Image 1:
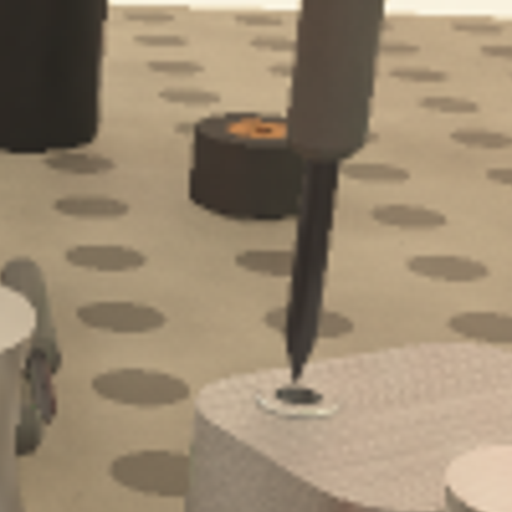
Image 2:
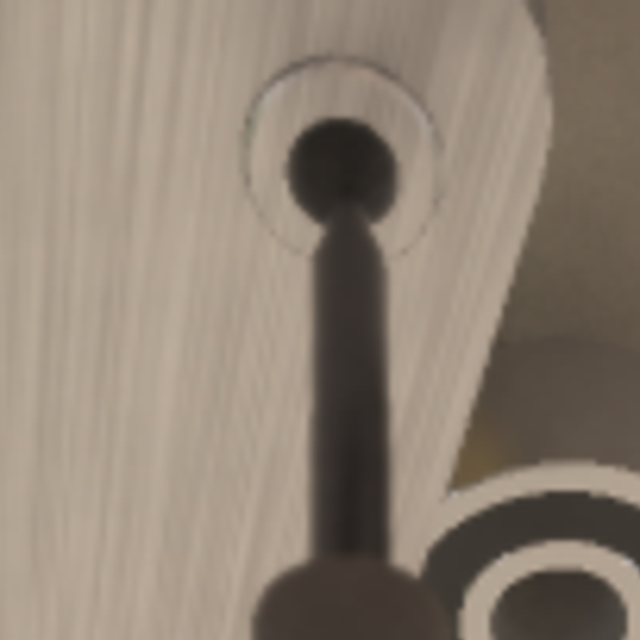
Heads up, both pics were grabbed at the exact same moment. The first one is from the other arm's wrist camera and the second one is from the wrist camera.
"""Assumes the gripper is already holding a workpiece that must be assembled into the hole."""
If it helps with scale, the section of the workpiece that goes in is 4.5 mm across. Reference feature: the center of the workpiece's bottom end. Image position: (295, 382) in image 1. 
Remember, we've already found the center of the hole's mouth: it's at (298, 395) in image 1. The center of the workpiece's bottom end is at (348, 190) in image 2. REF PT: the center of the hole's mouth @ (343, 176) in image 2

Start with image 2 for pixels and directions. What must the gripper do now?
It's lined up and straight, so slide it straight in.
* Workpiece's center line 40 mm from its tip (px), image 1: (331, 92)
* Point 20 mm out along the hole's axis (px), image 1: (315, 257)
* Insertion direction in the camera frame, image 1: [-0.04, 0.89, 0.46]
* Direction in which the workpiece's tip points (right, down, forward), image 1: [-0.03, 0.89, 0.46]
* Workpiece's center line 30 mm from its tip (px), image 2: (351, 580)
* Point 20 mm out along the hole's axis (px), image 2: (343, 424)
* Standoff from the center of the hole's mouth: 2 mm
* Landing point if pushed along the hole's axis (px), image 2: (348, 166)
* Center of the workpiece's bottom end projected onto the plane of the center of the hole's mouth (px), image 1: (293, 396)
